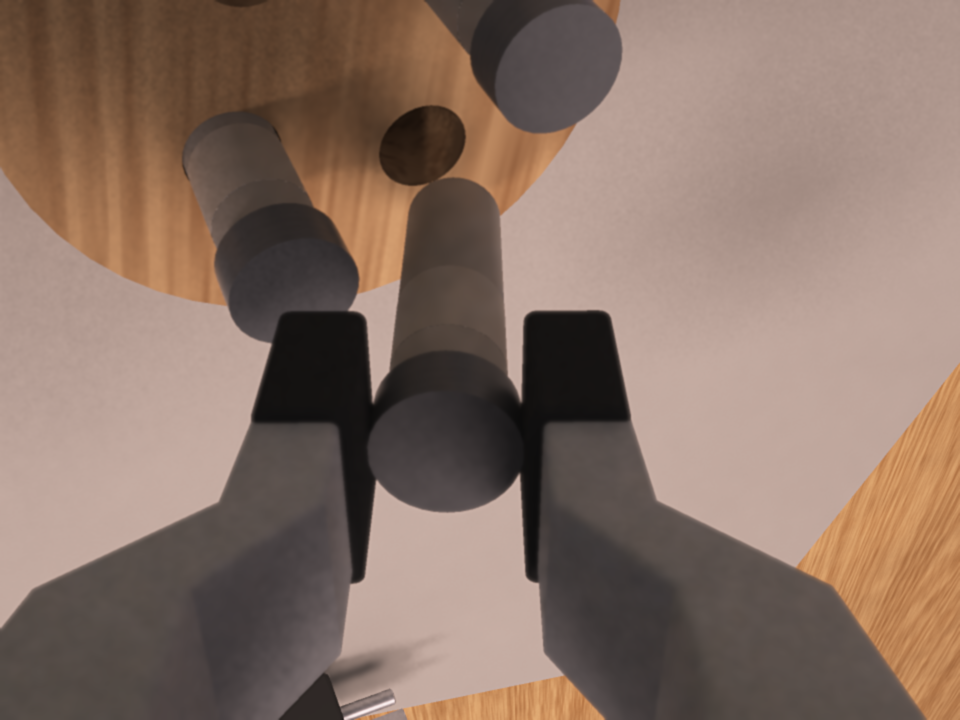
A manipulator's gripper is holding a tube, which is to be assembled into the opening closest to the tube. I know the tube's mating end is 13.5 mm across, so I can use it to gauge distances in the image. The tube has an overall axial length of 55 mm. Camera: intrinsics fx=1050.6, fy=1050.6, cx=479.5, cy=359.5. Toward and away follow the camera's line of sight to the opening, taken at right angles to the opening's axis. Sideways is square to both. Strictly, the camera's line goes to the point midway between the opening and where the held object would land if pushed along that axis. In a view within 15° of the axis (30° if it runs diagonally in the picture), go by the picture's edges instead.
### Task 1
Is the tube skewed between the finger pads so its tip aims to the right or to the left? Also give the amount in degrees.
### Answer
0 degrees
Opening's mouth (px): [423, 146]
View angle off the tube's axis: 26 degrees
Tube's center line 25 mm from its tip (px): [451, 305]
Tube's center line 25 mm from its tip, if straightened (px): [526, 326]

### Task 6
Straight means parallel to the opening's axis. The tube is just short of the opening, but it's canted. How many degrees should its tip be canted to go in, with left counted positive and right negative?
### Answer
+15°

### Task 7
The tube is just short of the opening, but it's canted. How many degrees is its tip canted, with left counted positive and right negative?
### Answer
-15°

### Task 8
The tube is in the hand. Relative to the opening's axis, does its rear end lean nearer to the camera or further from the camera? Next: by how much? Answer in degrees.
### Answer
Nearer, 21 degrees

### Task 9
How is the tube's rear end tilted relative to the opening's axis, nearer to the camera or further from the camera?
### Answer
Nearer
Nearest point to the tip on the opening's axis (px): [453, 191]
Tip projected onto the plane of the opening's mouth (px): [424, 171]
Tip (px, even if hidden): [454, 216]
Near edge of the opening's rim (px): [402, 115]

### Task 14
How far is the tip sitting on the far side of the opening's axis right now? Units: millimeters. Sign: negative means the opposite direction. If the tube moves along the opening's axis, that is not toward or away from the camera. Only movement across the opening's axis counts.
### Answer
4
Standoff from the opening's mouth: 12 mm
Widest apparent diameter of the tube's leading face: 83 px
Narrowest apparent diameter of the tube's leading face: 74 px
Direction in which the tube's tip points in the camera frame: [0.00, -0.56, 0.83]
